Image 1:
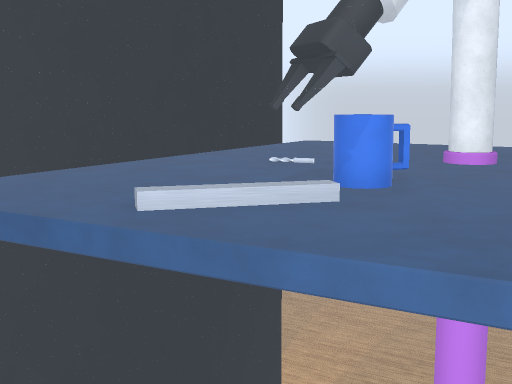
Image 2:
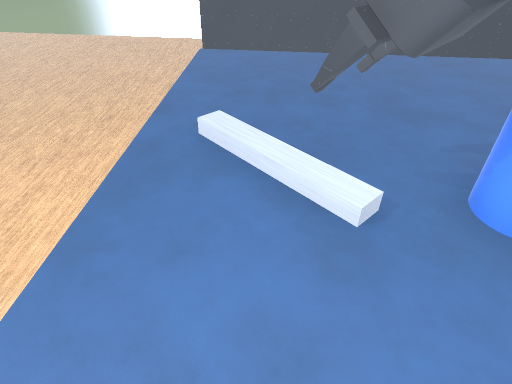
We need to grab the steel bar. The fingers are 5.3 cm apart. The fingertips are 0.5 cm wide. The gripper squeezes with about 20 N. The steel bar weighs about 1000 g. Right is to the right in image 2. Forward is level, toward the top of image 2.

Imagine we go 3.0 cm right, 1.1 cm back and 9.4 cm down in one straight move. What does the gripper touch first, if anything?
The steel bar
